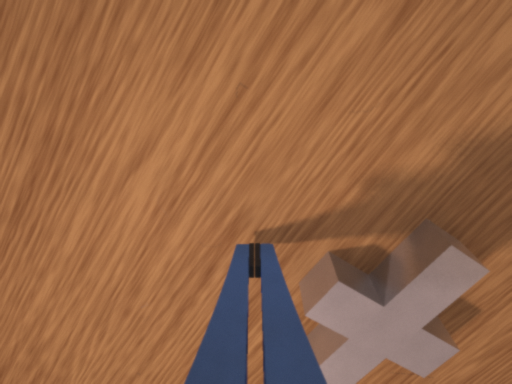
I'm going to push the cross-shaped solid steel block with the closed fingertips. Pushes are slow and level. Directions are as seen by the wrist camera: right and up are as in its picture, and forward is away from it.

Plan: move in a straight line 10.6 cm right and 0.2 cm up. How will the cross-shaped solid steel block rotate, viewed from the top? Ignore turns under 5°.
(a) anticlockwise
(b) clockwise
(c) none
b

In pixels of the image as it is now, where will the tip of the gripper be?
(504, 244)

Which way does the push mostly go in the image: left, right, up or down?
right

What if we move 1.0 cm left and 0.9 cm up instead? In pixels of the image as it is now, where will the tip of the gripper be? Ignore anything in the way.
(231, 227)

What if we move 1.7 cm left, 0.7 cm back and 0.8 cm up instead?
(211, 231)

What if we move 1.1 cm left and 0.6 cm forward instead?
(230, 246)
